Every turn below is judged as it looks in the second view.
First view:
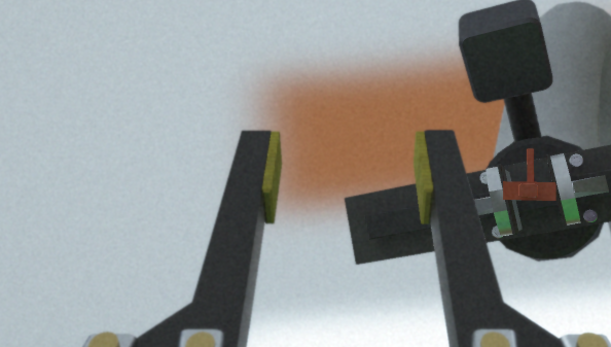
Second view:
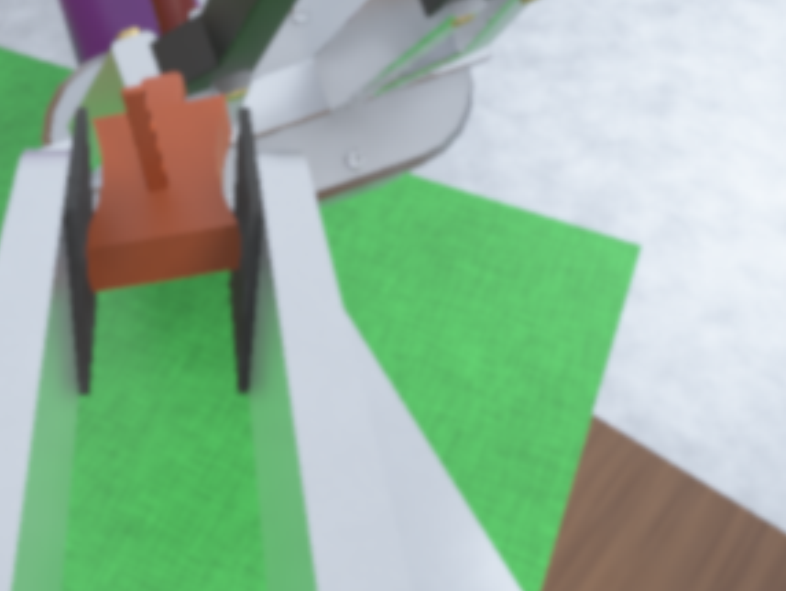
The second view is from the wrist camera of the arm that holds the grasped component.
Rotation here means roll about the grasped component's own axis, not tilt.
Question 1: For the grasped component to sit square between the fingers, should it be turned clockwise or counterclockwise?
Clockwise
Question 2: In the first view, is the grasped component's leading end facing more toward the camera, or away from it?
Toward
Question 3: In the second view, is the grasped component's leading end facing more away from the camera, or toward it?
Away
